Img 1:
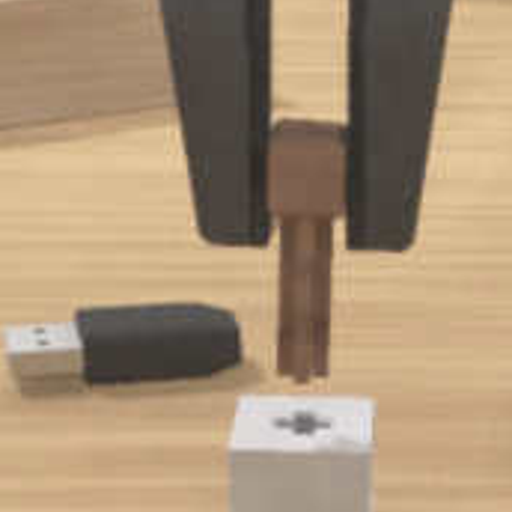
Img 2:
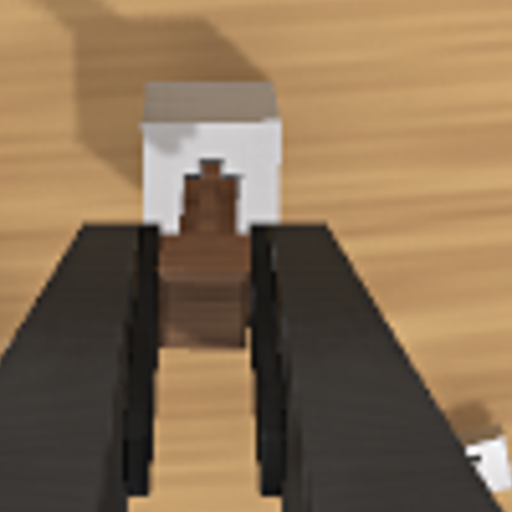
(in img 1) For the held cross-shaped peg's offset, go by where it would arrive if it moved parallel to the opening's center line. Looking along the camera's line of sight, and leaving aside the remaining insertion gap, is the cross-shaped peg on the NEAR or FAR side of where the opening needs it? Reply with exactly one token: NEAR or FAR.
NEAR
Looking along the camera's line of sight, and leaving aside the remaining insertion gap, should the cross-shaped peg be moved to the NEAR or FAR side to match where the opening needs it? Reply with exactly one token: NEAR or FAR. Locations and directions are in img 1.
FAR
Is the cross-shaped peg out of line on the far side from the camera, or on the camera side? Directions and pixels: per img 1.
On the camera side, 4 mm.
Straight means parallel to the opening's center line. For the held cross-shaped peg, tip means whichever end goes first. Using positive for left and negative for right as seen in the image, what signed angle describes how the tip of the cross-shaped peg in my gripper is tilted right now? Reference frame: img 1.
2°
